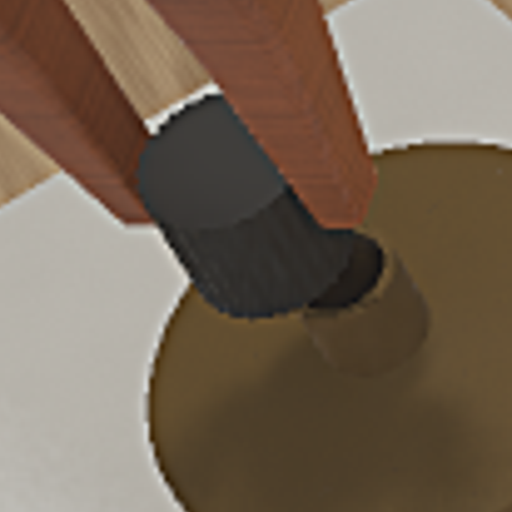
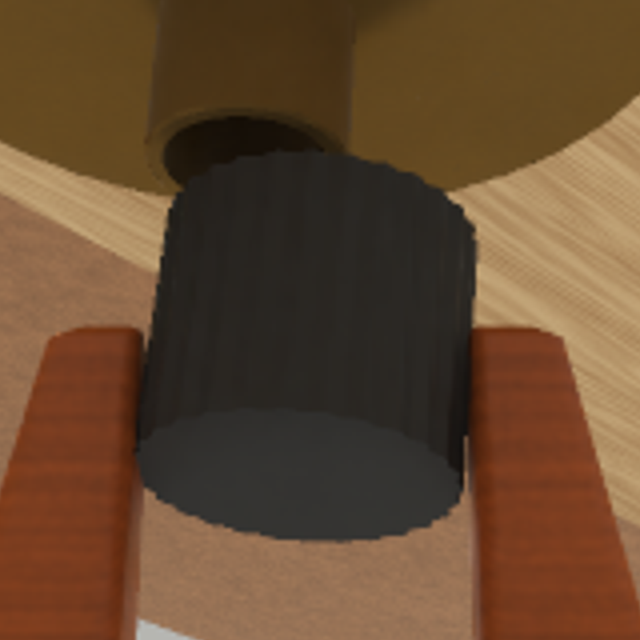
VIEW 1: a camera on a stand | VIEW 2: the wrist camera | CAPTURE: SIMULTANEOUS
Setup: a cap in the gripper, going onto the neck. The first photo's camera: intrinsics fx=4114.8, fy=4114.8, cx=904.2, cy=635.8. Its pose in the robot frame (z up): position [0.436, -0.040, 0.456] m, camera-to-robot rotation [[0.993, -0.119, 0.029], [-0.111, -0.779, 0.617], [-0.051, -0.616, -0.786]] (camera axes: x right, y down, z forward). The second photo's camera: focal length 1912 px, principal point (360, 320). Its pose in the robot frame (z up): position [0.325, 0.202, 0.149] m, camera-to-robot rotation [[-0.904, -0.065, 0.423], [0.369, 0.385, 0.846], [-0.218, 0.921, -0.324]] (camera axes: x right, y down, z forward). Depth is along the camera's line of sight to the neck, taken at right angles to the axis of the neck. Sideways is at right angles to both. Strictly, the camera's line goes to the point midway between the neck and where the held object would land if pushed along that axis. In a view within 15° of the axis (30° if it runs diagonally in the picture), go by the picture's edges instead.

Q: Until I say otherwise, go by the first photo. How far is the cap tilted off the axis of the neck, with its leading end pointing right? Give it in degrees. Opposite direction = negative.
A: -2
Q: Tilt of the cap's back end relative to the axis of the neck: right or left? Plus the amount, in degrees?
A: Right, 2°
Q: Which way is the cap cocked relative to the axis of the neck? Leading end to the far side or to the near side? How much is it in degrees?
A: Far side, 2°
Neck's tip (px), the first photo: (339, 271)
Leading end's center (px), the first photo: (273, 248)
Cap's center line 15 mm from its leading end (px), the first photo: (228, 172)
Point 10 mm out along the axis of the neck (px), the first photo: (307, 221)
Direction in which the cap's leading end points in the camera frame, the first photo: [0.22, 0.51, 0.83]
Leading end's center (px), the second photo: (322, 236)
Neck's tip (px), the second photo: (246, 163)
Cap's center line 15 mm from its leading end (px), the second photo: (301, 442)
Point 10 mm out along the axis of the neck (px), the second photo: (236, 291)
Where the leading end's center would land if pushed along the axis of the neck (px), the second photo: (326, 153)
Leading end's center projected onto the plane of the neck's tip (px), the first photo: (294, 281)
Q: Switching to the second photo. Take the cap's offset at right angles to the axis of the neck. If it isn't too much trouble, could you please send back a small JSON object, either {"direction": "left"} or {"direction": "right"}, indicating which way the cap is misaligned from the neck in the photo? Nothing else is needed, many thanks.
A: {"direction": "right"}
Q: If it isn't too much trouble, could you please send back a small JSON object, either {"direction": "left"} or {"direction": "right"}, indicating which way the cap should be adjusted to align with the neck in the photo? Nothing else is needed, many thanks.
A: {"direction": "left"}
